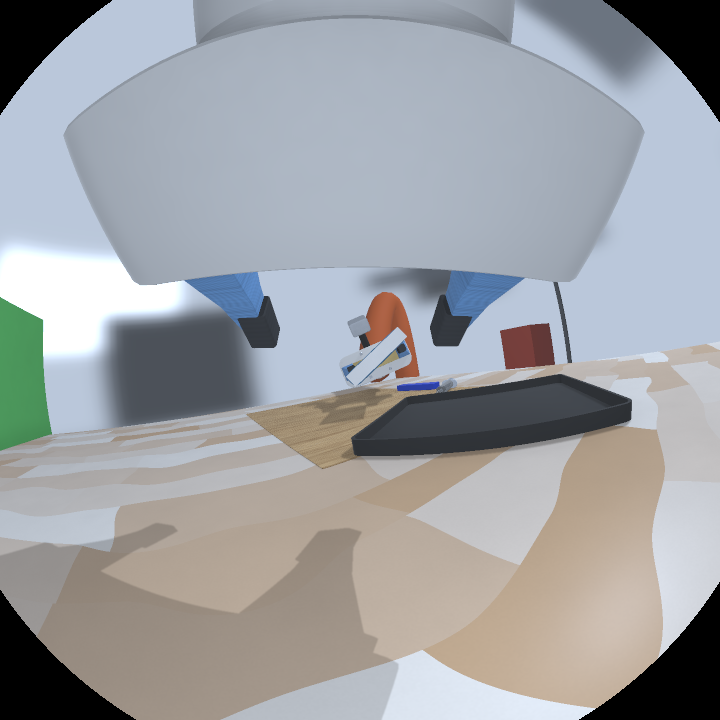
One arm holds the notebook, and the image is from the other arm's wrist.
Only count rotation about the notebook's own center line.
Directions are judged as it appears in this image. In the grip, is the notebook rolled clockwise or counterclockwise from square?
Counterclockwise
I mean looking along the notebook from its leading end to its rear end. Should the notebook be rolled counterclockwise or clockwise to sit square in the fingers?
Clockwise
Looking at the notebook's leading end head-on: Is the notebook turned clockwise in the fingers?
No
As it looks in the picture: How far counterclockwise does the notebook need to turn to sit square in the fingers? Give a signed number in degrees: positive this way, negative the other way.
-21
